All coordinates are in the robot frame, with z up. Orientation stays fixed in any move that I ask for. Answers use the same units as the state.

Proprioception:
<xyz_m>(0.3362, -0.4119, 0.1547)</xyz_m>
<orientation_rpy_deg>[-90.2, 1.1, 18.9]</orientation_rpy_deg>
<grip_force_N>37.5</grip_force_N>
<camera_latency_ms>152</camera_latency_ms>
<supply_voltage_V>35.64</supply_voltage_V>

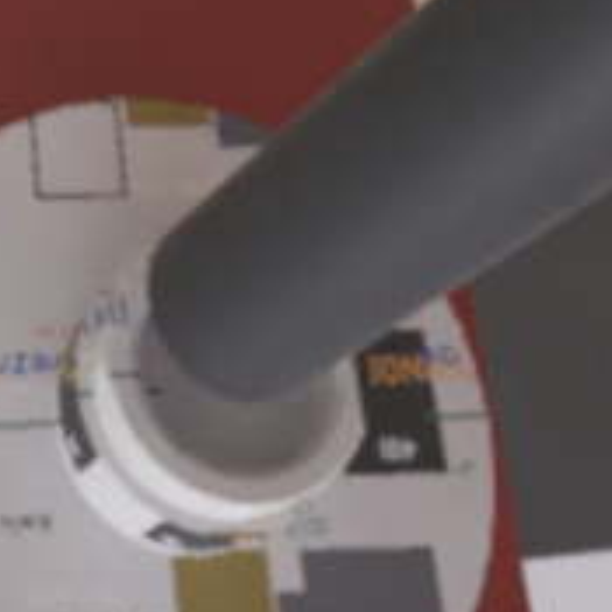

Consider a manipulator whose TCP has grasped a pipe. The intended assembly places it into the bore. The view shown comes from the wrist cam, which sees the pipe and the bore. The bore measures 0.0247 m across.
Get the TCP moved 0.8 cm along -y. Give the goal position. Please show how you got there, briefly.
Now at (0.3362, -0.4119, 0.1547)
Move by (0.0000, -0.0080, 0.0000)
x: 0.3362 + 0.0000 = 0.3362
y: -0.4119 - 0.0080 = -0.4199
z: 0.1547 + 0.0000 = 0.1547
Answer: (0.3362, -0.4199, 0.1547)
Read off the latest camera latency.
152 ms
